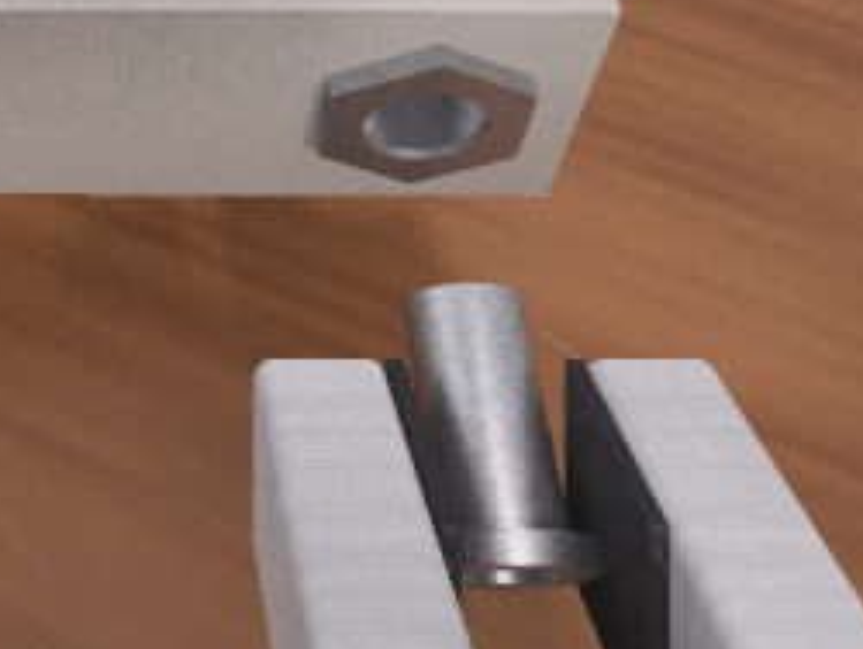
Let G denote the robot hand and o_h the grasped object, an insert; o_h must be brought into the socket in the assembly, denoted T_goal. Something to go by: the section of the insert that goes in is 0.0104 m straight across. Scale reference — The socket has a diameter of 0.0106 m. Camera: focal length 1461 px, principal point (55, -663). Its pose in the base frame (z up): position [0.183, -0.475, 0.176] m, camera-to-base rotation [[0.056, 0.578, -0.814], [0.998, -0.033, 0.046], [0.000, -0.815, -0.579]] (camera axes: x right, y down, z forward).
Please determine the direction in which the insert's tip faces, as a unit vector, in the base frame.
[-0.99, 0.06, 0.14]
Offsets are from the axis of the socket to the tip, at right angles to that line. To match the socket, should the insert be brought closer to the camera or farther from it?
Closer
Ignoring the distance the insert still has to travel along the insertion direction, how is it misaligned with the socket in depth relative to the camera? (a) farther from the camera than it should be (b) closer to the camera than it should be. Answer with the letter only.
a
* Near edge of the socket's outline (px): (420, 99)
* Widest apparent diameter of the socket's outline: 116 px
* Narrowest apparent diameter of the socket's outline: 56 px
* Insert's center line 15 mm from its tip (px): (500, 522)
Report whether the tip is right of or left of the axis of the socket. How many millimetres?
Right, 0.2 mm
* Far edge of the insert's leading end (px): (466, 315)
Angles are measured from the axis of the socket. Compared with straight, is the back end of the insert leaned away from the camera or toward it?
Away from the camera
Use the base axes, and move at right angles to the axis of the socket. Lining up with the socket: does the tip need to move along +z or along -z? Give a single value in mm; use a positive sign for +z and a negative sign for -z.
2.7
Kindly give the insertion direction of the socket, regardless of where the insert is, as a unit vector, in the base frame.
[-1.00, 0.06, 0.00]
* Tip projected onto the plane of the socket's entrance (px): (431, 142)
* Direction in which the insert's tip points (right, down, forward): [0.00, -0.69, 0.73]
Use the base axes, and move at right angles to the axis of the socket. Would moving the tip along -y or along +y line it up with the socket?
-y
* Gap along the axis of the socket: 13.2 mm
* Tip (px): (462, 300)
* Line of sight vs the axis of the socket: 64°
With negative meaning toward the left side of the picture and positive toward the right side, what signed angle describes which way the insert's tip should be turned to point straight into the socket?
-2°
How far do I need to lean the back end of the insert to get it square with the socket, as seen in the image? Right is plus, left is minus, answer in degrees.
2°
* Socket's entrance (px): (425, 127)
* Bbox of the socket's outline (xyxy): [368, 98, 484, 155]
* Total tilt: 8°
